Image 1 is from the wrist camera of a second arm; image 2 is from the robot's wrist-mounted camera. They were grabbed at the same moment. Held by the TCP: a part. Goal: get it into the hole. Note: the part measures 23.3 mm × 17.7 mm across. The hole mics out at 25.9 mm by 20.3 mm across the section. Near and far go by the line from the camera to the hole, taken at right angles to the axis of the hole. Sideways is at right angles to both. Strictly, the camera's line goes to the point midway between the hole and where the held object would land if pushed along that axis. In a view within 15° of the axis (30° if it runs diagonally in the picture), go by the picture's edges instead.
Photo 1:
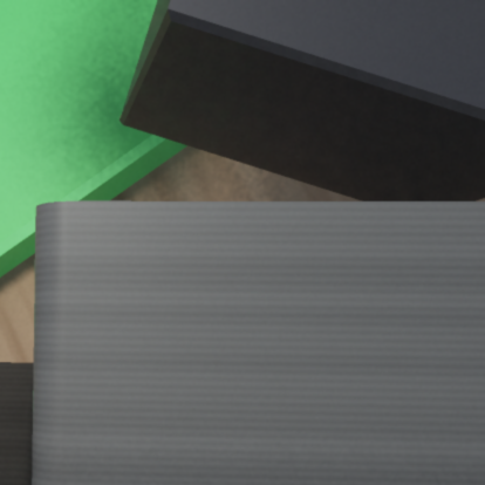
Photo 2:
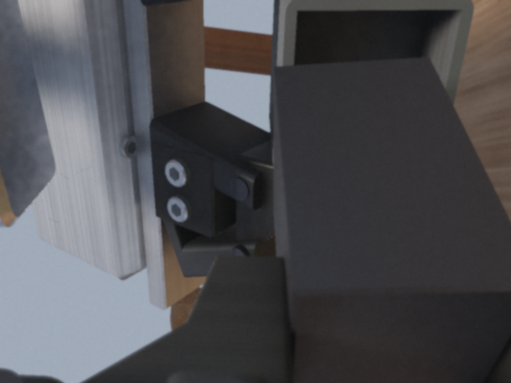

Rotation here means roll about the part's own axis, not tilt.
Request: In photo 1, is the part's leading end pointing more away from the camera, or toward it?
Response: Toward
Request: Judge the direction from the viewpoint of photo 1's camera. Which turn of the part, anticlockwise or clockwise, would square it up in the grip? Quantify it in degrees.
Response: Anticlockwise, 3 deg
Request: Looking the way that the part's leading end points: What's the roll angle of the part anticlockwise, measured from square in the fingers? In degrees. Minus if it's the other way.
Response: +3
